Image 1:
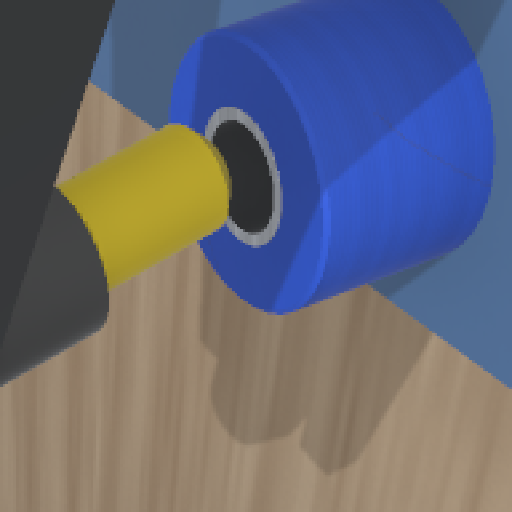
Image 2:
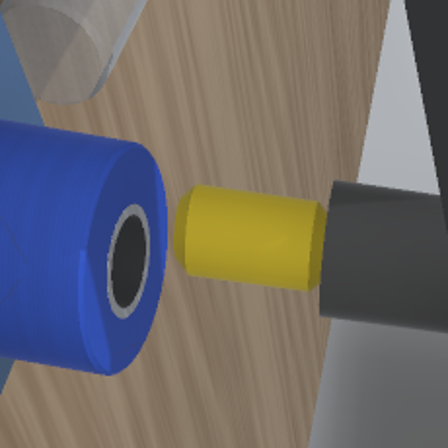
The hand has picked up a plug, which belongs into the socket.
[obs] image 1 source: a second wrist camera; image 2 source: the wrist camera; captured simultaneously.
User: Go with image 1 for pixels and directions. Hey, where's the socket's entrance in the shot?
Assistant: (241, 177)
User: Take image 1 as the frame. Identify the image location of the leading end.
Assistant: (205, 170)
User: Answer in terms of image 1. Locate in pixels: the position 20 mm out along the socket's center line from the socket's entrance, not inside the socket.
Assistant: (15, 257)
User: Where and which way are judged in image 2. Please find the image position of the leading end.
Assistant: (179, 228)
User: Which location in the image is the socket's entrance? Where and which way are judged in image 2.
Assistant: (128, 261)
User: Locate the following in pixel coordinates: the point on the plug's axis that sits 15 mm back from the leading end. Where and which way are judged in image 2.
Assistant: (338, 250)
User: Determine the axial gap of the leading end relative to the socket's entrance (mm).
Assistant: 4.9 mm
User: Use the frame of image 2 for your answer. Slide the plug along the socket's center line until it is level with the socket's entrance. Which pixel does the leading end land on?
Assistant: (129, 219)
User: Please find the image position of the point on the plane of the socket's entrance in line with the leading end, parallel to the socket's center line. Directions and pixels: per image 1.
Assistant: (261, 150)
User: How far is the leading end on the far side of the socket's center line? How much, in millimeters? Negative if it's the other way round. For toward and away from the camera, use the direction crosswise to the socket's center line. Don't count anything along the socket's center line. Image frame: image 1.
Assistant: -3.9
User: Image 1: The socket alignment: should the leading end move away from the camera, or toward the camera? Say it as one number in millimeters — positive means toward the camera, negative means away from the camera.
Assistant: -3.9
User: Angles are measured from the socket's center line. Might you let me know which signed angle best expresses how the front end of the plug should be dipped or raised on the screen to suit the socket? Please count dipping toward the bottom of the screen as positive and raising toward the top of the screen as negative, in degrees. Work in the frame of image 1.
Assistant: +8°
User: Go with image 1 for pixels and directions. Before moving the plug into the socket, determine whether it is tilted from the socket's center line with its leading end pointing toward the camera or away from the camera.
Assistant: away
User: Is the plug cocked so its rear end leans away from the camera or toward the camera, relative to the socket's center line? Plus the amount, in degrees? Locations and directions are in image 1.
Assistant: toward, 2°
